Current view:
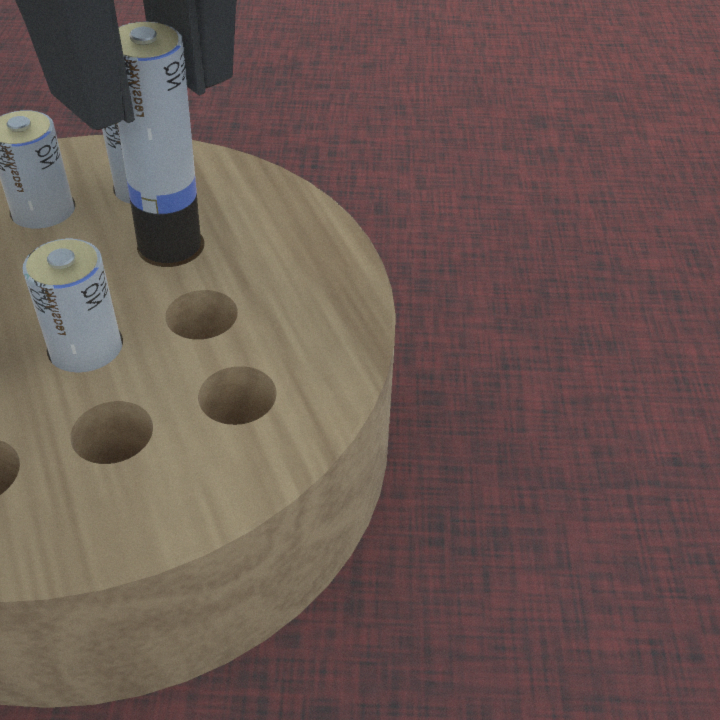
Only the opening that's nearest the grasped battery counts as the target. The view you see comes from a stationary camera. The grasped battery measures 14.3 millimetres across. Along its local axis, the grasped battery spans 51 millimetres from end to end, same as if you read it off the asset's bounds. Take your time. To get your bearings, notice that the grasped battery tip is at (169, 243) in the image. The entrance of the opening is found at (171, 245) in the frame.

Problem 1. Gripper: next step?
It's lined up and straight, so guide it straight in.
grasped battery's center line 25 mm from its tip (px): (157, 150)
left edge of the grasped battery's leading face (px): (137, 246)
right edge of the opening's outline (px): (204, 240)
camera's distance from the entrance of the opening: 21.7 cm
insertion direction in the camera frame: [-0.02, 0.69, 0.72]
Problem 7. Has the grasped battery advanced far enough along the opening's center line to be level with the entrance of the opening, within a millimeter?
yes
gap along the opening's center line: 0.04 cm
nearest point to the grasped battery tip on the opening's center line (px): (170, 243)
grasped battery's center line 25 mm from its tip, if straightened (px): (153, 149)
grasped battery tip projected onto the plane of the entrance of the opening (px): (169, 244)
